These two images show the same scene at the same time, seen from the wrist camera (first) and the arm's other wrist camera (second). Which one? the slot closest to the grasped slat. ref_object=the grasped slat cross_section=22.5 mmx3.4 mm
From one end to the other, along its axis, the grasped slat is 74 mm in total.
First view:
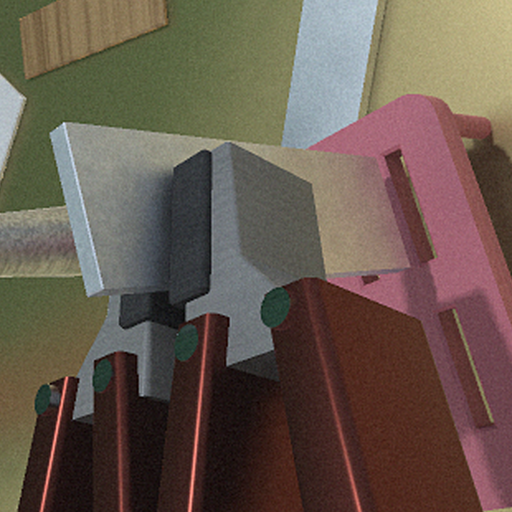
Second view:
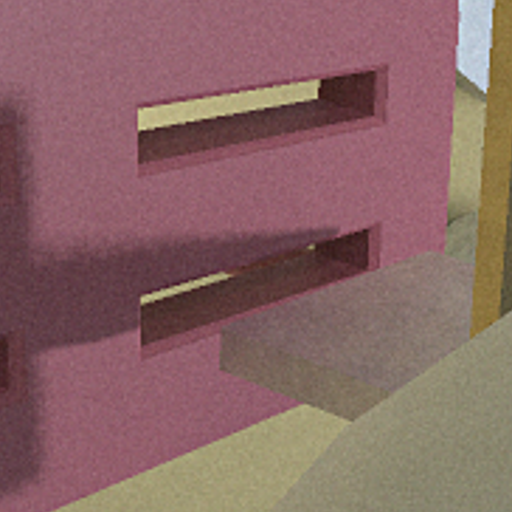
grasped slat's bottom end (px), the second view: [332, 303]
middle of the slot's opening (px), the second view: [271, 284]
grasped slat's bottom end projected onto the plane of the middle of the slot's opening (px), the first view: [406, 213]
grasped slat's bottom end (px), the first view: [386, 214]
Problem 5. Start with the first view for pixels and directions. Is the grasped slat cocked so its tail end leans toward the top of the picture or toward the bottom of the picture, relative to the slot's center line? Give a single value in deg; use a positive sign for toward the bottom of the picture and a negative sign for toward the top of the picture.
-2
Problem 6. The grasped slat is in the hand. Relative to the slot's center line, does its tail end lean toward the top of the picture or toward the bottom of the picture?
up
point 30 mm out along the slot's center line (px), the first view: [316, 209]
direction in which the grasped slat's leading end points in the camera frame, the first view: [0.67, -0.02, 0.74]
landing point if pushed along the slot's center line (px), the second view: [259, 277]
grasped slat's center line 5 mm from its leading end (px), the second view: [384, 323]
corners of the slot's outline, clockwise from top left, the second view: [147, 299], [375, 230], [373, 272], [148, 349]
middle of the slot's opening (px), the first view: [408, 205]
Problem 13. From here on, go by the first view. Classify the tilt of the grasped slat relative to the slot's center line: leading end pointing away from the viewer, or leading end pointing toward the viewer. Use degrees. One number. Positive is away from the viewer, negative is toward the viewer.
1
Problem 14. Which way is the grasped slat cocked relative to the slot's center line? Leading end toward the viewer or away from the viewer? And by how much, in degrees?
away, 1 degree
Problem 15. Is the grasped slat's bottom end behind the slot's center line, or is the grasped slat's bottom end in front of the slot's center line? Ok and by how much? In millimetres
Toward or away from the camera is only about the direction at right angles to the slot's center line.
behind, 1 mm
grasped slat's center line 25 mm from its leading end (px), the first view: [308, 213]
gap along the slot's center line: 7 mm
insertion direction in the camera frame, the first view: [0.68, -0.06, 0.73]
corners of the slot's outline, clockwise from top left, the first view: [382, 156], [398, 148], [435, 257], [418, 264]
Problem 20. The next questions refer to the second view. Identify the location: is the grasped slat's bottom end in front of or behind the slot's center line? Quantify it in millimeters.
in front, 2 mm
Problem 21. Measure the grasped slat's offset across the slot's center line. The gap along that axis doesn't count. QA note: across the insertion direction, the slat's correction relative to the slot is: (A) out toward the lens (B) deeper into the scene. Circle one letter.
B
